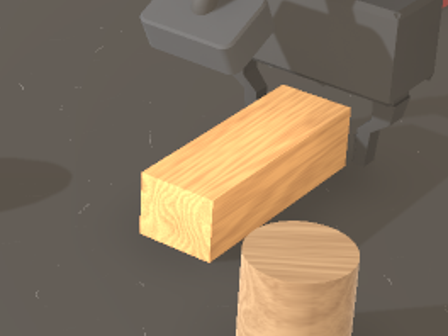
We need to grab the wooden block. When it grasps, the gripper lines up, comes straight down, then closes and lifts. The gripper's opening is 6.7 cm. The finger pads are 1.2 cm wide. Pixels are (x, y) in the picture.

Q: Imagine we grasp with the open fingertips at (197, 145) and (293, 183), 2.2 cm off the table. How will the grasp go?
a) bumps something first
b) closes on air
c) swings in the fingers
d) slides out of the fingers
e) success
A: e
